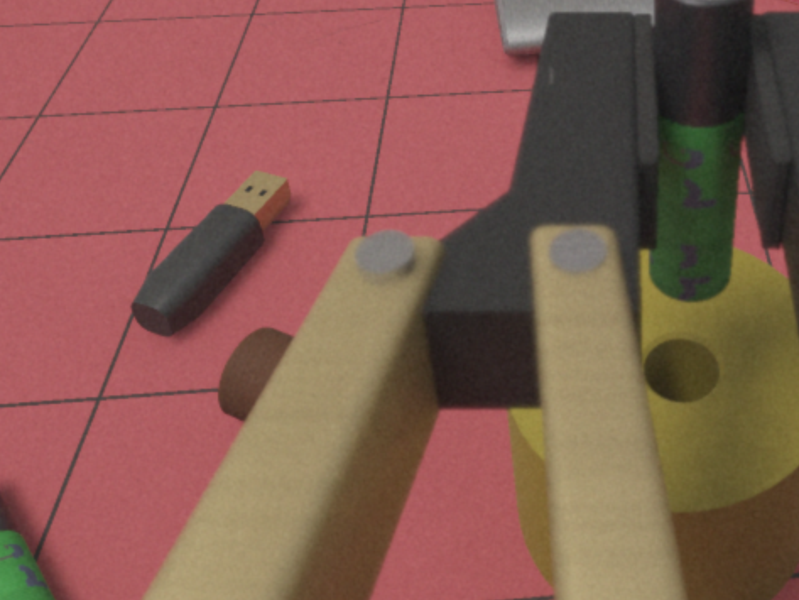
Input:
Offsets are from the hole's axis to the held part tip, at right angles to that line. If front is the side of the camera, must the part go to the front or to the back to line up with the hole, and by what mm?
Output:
To the back, 4.8 mm.

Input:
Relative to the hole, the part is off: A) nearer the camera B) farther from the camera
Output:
A
